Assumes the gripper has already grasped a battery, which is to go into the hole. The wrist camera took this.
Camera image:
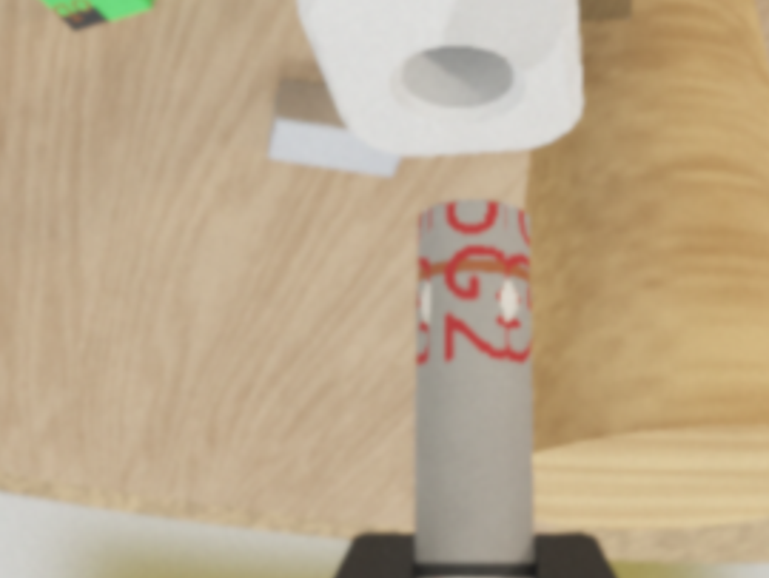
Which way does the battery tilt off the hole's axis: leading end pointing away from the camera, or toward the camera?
toward
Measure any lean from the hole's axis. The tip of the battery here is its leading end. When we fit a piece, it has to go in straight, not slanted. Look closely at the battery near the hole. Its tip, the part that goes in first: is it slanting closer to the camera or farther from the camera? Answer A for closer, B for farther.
A
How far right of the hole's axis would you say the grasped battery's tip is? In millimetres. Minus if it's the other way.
1.8
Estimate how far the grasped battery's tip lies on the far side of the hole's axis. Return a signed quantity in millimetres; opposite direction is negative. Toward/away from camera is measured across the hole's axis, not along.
3.0
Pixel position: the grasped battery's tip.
(474, 216)
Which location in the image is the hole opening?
(457, 86)
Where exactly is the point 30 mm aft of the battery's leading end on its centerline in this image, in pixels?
(474, 539)
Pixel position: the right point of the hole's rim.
(514, 87)
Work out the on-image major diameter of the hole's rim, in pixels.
114 px
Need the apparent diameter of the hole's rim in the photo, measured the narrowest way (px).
65 px
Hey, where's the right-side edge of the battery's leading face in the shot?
(527, 216)
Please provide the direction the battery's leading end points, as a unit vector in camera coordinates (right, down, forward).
[-0.03, -0.93, 0.37]
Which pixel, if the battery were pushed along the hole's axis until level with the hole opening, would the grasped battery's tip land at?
(475, 104)
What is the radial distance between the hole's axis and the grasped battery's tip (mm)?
3.5 mm
